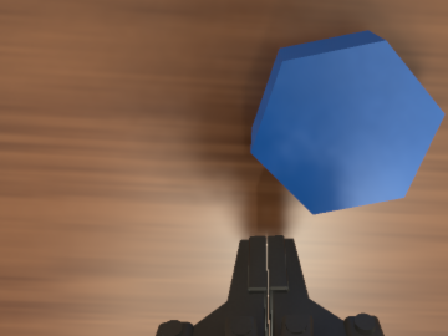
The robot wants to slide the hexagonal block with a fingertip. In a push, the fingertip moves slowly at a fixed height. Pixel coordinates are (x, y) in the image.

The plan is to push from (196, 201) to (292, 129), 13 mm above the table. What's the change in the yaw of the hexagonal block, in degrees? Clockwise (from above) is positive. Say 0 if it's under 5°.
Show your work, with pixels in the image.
In the image, it goes mostly right.
The center of mass is at (340, 121). Projected to the push's height, it's at (343, 127).
The push's line passes above the center of mass.
Pushing right, above the center of mass, turns it clockwise.
Answer: 24
